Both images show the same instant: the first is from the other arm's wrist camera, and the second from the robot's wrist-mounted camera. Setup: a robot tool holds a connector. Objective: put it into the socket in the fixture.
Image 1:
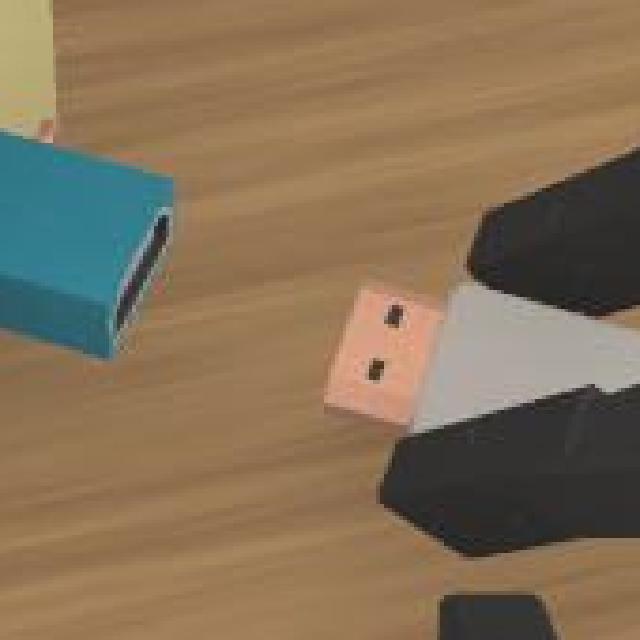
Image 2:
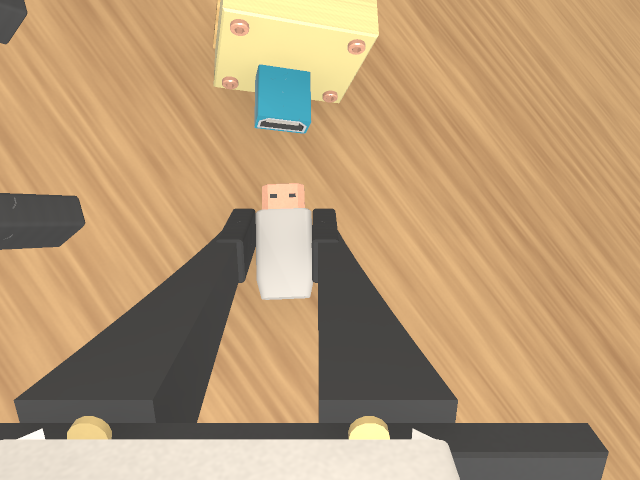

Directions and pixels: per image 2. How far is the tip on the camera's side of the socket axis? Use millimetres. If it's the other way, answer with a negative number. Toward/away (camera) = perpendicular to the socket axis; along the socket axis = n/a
-2.9
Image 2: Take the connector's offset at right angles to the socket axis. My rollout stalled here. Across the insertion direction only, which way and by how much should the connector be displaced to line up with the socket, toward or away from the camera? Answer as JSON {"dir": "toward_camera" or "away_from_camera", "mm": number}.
{"dir": "toward_camera", "mm": 2.9}
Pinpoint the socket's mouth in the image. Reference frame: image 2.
[282, 124]
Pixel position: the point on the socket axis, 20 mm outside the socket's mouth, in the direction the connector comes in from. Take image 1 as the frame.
[334, 324]
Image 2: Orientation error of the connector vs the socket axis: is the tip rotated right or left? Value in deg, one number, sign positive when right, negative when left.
-1
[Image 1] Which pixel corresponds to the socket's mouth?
[142, 269]
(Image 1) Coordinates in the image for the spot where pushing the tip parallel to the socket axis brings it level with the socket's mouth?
[144, 284]
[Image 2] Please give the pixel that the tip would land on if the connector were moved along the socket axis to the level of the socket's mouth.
[283, 129]
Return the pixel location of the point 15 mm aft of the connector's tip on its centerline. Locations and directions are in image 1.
[489, 383]
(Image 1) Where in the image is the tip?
[342, 341]
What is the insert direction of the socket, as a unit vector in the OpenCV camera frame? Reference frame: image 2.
[-0.02, -0.96, 0.28]
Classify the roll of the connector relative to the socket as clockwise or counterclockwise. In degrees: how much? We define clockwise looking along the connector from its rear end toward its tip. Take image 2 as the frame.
15° counterclockwise
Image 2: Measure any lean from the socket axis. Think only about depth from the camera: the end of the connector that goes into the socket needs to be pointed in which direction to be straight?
Away from the camera
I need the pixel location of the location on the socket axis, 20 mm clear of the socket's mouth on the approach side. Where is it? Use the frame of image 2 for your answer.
[282, 179]
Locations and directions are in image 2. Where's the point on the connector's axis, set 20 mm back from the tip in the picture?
[284, 244]
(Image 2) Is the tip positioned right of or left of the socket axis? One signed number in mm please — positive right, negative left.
0.1
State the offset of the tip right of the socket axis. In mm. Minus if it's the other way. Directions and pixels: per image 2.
0.1
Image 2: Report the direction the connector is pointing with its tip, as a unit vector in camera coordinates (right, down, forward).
[-0.04, -0.97, 0.23]
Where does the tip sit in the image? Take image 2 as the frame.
[282, 185]
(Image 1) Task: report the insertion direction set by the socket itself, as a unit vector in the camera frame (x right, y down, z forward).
[-0.94, -0.30, 0.15]
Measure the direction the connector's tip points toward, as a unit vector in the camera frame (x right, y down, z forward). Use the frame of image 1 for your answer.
[-0.95, -0.29, 0.10]
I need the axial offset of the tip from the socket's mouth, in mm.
20.9
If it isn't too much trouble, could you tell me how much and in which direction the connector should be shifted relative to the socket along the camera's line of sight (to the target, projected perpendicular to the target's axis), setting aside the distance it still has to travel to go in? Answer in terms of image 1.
2.6 mm toward the camera
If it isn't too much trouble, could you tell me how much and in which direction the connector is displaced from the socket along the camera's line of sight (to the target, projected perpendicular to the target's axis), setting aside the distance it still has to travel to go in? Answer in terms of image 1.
2.6 mm away from the camera
